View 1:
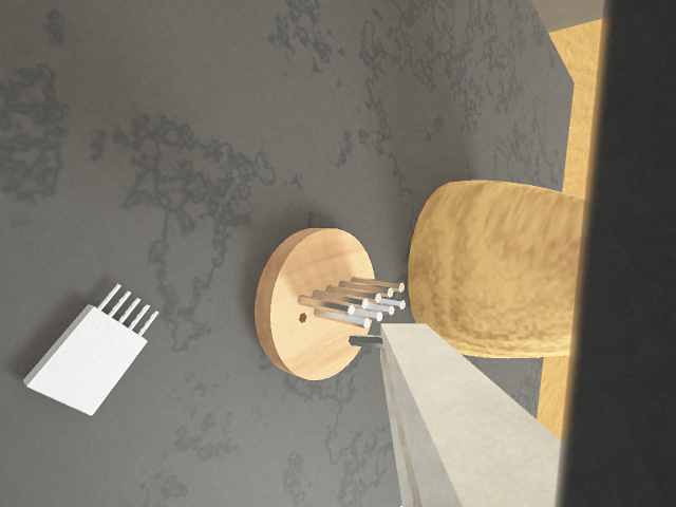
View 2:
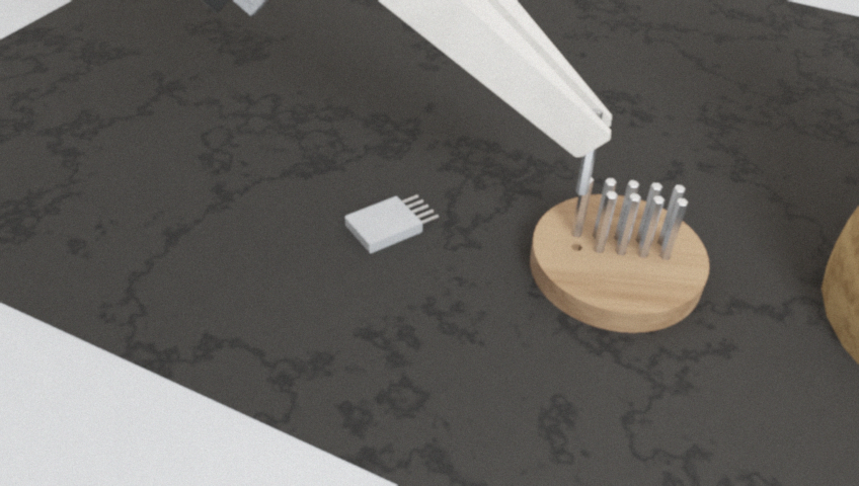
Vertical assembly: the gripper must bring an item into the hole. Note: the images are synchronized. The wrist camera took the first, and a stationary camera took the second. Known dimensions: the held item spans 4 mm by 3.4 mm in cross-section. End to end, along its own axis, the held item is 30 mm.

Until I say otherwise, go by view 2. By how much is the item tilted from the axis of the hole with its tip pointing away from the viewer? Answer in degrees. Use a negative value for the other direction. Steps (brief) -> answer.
If it were straight, the item would be seen about 52° from end-on
It's seen about 62° from end-on
Its tail end leans 62 - 52 = 10° away from the viewer, so its tip points toward the viewer
Answer: -10

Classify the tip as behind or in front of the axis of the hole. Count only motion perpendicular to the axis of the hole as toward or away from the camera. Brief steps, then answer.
View 2: tip at (581, 193), hole at (576, 247)
View 1: tip at (351, 339), hole at (302, 317)
Let g be the gap along the axis, d the offset away from view 2's camera, and s the offset to the right in view 2
s ≈ -2.1 mm
In view 2 it looks 18.0 mm out along the axis: 0.75 g + 0.66 d = 18.0
In view 1 it looks 3.3 mm across the axis (down is positive): -0.95 d - 0.32 s = 3.3
Solving: g = 26.4 mm, d = -2.8 mm
Answer: In front
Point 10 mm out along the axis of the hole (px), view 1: (321, 322)
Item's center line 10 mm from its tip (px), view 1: (374, 341)
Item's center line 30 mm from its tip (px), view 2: (597, 110)
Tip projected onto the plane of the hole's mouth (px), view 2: (569, 250)
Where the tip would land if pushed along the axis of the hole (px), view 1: (298, 325)

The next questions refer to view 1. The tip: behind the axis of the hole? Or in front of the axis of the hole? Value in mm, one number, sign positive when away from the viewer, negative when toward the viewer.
-1.1

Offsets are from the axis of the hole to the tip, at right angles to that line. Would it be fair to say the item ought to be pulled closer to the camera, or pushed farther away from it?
pushed
